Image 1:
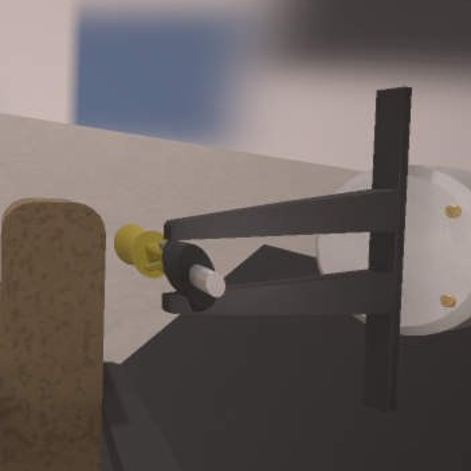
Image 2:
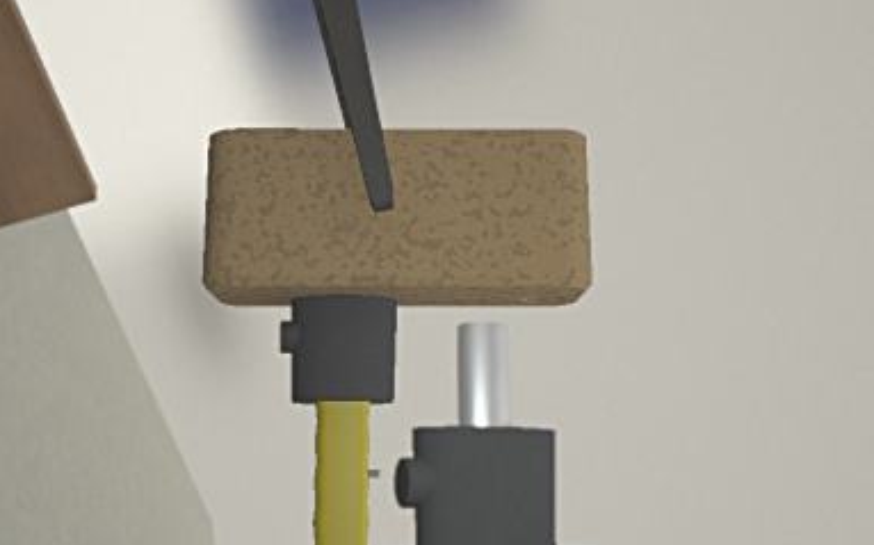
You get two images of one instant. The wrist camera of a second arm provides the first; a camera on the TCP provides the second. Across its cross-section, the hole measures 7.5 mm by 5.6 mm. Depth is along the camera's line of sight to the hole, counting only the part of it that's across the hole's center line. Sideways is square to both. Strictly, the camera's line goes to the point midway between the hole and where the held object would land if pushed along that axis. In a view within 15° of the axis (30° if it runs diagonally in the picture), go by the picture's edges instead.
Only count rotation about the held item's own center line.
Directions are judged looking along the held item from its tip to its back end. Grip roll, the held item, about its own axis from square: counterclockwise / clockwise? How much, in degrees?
19° counterclockwise

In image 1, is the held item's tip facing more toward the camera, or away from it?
Toward

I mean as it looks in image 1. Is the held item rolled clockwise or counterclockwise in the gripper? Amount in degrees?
19° counterclockwise

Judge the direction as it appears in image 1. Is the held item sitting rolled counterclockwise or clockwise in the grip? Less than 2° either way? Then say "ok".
Counterclockwise
